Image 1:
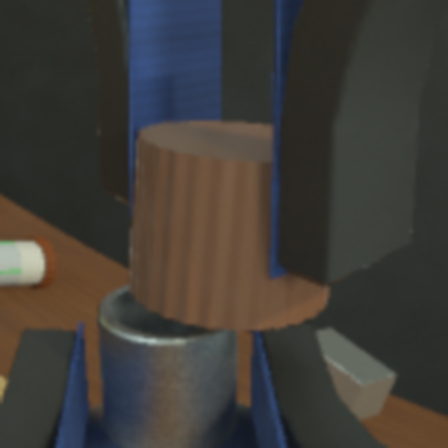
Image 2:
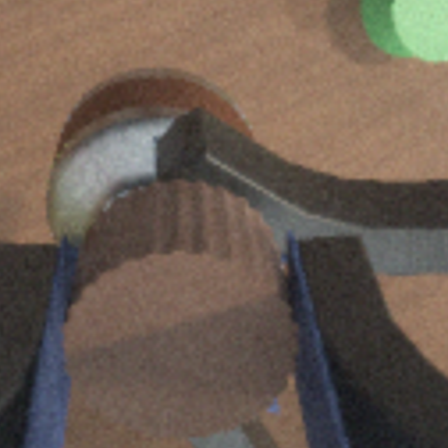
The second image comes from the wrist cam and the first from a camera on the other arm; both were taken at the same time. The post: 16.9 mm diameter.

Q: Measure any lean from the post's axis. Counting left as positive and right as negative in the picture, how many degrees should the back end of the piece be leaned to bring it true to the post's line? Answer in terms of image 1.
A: 4°
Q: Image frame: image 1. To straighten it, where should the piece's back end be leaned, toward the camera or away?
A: It should be leaned toward the camera.
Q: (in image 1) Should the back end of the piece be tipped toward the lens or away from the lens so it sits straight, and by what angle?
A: Toward the lens, 4°
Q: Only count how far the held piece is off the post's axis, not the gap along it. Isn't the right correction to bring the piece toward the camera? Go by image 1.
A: Yes
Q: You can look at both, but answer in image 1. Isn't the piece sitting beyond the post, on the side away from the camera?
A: Yes
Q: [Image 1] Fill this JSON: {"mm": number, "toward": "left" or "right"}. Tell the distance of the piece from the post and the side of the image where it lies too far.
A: {"mm": 7.3, "toward": "right"}
